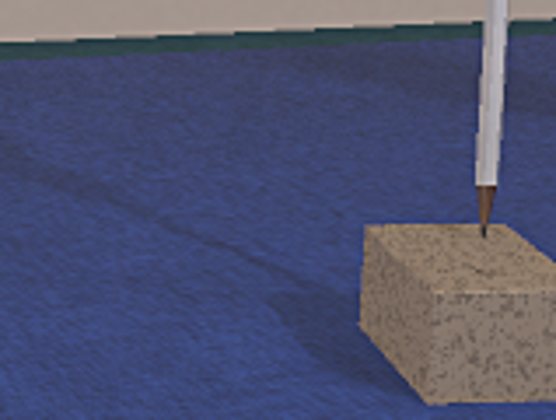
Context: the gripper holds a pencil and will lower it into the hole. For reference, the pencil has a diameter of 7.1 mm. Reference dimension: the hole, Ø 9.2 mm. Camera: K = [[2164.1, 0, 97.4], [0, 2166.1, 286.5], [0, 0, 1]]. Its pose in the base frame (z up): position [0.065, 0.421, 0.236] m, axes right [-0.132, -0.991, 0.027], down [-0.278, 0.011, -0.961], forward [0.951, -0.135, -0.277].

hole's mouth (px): (491, 272)
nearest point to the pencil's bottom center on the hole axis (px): (491, 271)
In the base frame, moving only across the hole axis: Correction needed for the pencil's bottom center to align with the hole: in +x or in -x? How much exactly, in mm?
Can't tell exactly from this view: somewhere between 41.0 mm -x and 30.0 mm -x. A closer look or another angle would help.
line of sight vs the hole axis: 75 deg
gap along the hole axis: 0.3 mm
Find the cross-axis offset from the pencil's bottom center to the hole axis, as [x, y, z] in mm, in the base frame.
[-34.5, 8.4, 0.0]
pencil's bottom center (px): (483, 239)
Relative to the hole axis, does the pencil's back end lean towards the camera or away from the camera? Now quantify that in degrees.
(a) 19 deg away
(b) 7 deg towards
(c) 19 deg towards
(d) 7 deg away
a
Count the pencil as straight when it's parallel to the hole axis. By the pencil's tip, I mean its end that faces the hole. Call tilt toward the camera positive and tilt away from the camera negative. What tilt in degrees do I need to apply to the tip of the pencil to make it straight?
-19°
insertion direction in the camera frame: [-0.03, 0.96, 0.28]
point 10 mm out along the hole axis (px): (494, 237)
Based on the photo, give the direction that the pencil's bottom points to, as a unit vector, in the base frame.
[-0.31, 0.09, -0.95]
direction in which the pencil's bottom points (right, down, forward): [-0.07, 1.00, -0.05]
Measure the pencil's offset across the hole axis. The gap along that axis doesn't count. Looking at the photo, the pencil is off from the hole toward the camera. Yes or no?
No
